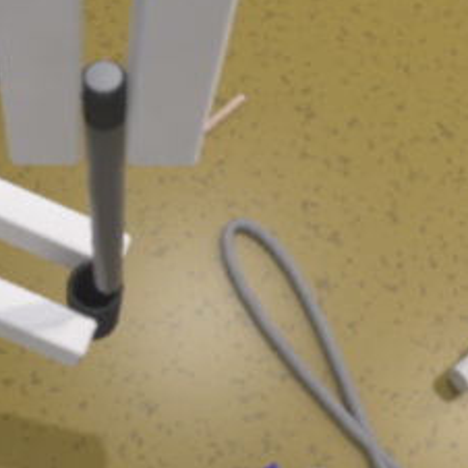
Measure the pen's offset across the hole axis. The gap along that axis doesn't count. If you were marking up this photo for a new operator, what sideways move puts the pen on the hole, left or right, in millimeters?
Left, 4.3 mm

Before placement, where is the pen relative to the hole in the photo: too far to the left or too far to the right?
It's too far to the right.

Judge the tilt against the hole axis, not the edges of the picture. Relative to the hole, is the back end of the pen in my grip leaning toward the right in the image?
No

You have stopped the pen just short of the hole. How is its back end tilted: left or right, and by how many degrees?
Left, 3°

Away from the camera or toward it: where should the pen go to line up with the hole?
Away from it

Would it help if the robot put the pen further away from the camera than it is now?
Yes
